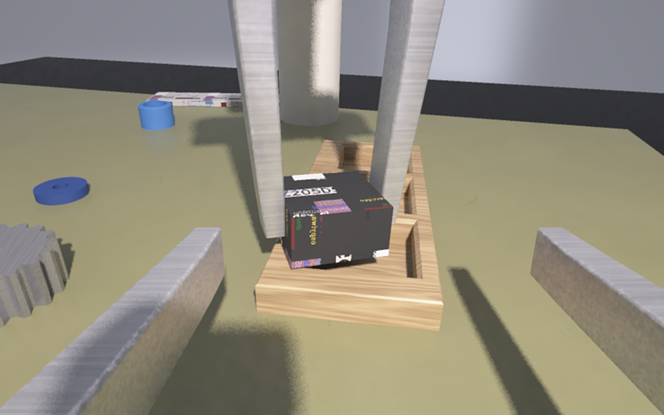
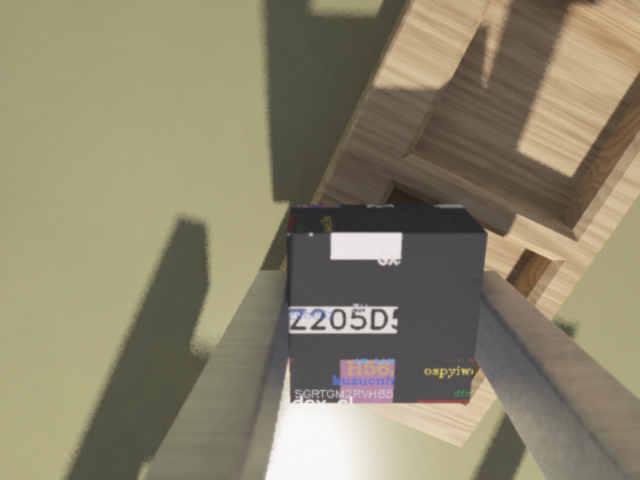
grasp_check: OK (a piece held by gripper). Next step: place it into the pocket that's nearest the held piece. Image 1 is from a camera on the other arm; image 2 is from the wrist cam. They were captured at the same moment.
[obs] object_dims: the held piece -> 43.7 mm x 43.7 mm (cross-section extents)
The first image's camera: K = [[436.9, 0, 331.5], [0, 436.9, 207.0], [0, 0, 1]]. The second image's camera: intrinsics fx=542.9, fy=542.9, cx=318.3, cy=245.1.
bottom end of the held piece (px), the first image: (326, 237)
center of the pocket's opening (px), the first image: (363, 241)
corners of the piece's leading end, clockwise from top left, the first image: (272, 221), (354, 213), (388, 255), (291, 268)
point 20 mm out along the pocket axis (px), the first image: (366, 203)
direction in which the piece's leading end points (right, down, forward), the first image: [-0.04, 0.90, 0.43]
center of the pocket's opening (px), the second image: (431, 301)
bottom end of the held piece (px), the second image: (373, 282)
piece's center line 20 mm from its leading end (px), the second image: (381, 316)
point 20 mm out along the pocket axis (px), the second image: (445, 338)
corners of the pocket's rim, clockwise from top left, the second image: (394, 188), (555, 263), (464, 398), (316, 337)
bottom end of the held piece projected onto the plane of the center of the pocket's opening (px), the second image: (373, 280)
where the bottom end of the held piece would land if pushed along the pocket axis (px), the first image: (326, 239)
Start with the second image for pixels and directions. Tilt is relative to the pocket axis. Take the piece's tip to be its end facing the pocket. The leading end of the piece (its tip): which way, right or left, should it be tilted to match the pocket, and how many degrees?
Right, 1.8°
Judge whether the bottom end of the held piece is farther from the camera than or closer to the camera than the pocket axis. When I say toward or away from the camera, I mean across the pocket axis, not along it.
closer
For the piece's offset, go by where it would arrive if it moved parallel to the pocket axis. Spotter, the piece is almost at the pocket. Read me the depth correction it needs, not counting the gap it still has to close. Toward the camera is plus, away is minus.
-11 mm
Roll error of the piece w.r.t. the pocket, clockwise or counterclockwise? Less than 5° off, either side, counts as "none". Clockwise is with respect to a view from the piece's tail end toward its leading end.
counterclockwise
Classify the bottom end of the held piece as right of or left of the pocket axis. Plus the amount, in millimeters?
left, 14 mm
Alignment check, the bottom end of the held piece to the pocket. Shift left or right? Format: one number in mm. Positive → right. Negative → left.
14
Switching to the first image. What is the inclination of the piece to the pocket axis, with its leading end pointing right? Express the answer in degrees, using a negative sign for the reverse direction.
-1.1
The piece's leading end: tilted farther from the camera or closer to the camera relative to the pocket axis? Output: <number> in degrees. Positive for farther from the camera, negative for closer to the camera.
-1.6
